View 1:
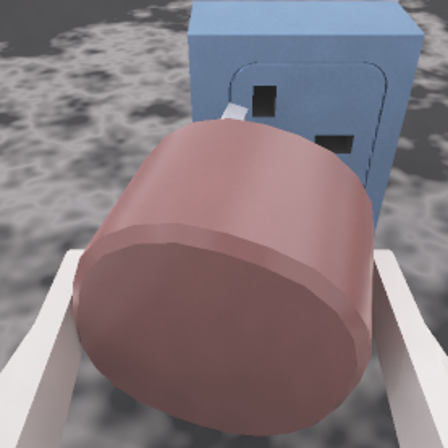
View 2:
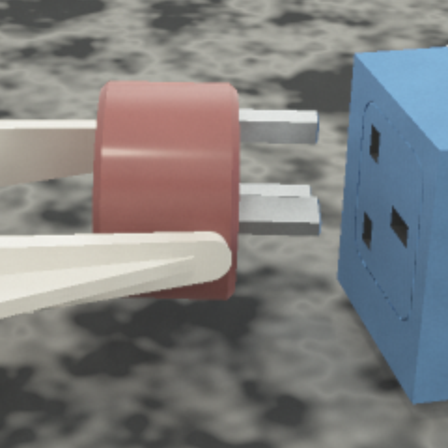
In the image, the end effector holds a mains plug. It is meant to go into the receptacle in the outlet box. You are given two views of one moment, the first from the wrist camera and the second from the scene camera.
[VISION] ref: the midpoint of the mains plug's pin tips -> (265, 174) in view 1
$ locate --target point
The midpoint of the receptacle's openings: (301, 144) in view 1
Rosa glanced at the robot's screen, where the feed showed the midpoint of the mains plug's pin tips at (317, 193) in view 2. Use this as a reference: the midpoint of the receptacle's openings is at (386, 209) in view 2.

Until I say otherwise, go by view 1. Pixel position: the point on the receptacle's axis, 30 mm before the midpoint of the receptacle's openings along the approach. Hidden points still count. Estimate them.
(319, 225)

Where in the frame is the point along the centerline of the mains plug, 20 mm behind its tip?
(246, 232)

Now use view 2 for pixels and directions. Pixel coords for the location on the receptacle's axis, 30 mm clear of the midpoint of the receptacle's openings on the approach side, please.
(252, 221)

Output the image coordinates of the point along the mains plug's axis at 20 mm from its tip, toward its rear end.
(227, 191)

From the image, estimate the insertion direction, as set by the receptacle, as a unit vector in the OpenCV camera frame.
[0.98, -0.06, 0.17]

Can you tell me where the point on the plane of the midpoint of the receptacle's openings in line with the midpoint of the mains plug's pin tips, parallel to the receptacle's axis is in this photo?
(371, 188)

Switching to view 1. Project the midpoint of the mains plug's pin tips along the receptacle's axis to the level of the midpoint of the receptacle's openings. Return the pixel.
(262, 144)

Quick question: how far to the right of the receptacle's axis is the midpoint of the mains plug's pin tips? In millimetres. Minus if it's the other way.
-9.3

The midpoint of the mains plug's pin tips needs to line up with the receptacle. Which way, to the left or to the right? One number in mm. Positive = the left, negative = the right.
-9.3

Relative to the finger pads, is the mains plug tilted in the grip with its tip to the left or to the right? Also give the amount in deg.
right, 13.3°

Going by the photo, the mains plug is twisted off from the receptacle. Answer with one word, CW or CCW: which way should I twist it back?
CCW

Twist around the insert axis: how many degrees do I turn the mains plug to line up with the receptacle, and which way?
13.1°, counterclockwise

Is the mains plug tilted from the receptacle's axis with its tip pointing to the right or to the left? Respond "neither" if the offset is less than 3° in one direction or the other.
right
